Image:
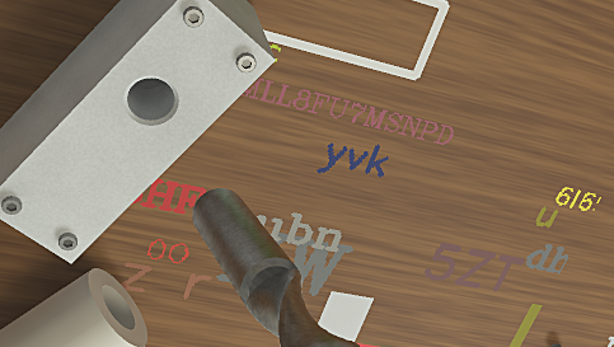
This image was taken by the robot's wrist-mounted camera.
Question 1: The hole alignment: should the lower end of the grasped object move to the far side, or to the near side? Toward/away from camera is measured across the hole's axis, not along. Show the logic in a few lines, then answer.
Leading end at (217, 211), hole at (151, 101)
Gap along the axis ≈ 68.3 mm
Pushed straight in, it lands at (187, 72)
Its miss has a component of 22.9 px to the near side
Scale that way ≈ 3.61 px/mm
Offset = 22.9 / 3.61 = 6.3 mm
Answer: Far side
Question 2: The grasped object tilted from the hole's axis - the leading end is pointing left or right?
Left
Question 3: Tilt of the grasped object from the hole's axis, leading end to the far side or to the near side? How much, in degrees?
10° to the far side
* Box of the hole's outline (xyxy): [127, 79, 174, 122]
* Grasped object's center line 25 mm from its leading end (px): (252, 260)
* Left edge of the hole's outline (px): (127, 104)
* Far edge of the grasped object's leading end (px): (221, 230)
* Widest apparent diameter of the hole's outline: 48 px
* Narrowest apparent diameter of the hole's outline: 42 px
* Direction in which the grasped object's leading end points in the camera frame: [-0.37, -0.35, 0.86]
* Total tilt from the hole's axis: 13°
